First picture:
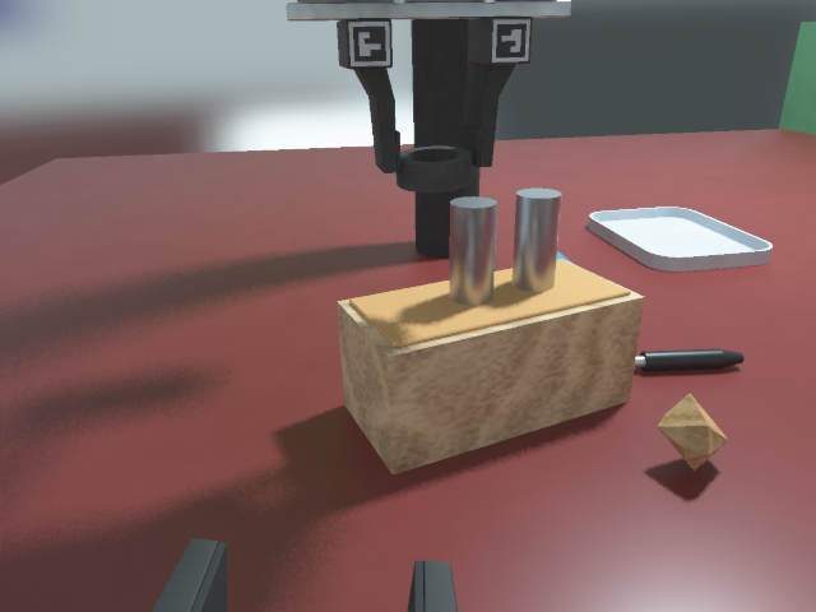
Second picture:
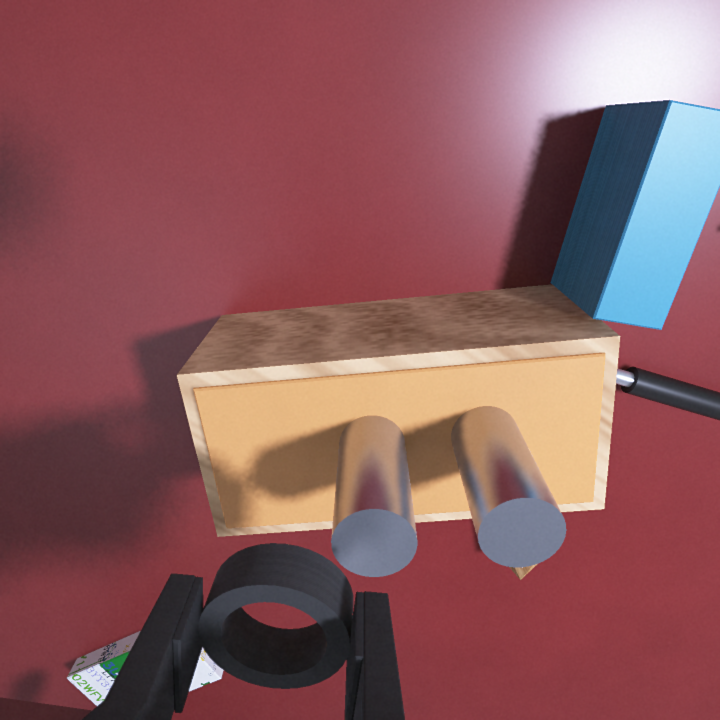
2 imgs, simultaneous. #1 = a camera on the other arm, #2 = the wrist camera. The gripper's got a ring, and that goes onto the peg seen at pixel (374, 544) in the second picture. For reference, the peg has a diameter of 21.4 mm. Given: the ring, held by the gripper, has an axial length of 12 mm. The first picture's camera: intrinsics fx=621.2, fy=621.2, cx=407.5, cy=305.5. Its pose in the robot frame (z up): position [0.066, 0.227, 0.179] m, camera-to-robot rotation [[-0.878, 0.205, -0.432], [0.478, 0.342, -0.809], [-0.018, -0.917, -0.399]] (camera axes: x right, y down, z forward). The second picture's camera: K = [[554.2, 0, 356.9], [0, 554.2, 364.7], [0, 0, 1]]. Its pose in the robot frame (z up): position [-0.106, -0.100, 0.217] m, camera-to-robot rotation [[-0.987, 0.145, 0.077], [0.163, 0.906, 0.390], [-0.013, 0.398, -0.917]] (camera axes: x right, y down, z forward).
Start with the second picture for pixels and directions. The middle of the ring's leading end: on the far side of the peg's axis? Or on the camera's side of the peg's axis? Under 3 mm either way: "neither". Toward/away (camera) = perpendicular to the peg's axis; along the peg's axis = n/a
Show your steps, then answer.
The second picture: leading end at (283, 595), peg at (374, 544)
The first picture: leading end at (434, 182), peg at (473, 202)
Let g be the gap along the axis, d the offset away from the second picture's camera, and s the offset to the right in the second picture
s ≈ -20.7 mm
In the second picture it looks 11.0 mm out along the axis: 0.66 g + 0.75 d + 0.08 s = 11.0
In the first picture it looks 8.5 mm out along the axis: 0.97 g - 0.23 d + 0.08 s = 8.5
Solving: g = 12.0 mm, d = 6.3 mm
Answer: far side

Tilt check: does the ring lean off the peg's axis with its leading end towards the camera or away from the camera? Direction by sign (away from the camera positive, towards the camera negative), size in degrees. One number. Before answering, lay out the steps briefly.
If it were straight, the ring would be seen about 47° from end-on
It's seen about 50° from end-on
Its rear end leans 50 - 47 = 3° away from the camera, so its leading end points towards the camera
Answer: -3

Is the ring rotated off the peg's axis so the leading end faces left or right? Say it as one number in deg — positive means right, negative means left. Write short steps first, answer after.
Leading end at (283, 595)
10 mm back along its center line: (275, 632)
If it were straight, that would be at (277, 631)
The difference has a component of 2.1 px left
At about 4.64 px/mm, that's 2.1 / 4.64 = 0.5 mm
Its rear end leans asin(0.5 / 10) = 3° that way, so its leading end points right
Answer: 3

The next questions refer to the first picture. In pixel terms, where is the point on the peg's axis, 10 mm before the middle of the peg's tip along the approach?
(474, 180)

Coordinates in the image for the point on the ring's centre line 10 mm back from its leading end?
(433, 159)

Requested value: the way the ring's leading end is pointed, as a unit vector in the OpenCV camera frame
[0.05, 0.89, 0.46]

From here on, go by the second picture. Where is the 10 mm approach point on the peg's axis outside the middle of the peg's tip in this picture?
(374, 573)

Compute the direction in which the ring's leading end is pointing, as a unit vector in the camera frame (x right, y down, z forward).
[0.06, -0.44, 0.89]

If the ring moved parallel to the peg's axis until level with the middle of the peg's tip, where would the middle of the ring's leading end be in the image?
(290, 557)

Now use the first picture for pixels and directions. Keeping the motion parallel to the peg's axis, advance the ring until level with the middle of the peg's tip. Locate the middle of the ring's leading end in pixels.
(434, 209)

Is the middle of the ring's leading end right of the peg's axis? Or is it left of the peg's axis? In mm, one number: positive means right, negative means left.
-17.6

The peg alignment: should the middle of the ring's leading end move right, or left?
right
